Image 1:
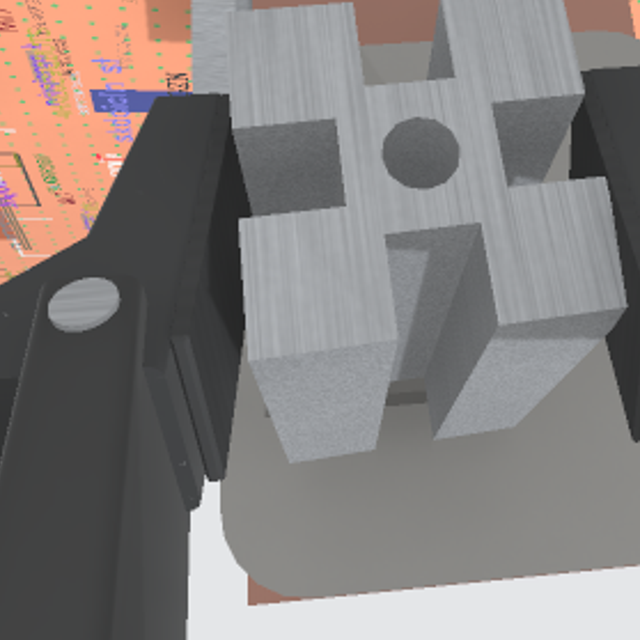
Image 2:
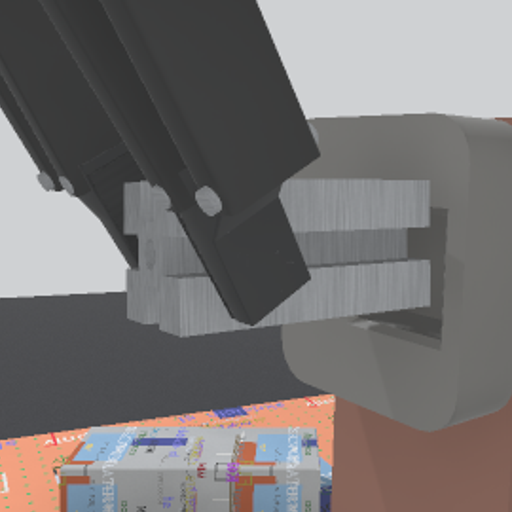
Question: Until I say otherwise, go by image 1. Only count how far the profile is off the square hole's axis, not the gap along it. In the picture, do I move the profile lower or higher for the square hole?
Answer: Move it higher in the picture.

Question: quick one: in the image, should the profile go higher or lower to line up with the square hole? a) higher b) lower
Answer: a

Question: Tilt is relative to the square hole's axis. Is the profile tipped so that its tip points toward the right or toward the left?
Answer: Its tip points toward the left.

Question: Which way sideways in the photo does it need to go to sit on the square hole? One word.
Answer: left

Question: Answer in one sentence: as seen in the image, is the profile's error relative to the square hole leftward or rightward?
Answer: Its error is rightward.

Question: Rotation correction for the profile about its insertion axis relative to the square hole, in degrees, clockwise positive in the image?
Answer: +4

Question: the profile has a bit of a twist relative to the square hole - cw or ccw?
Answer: ccw

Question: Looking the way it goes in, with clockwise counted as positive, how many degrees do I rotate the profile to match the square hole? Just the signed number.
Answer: +4

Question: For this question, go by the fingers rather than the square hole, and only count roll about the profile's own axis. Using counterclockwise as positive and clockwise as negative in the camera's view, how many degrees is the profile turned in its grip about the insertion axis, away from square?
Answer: +4°
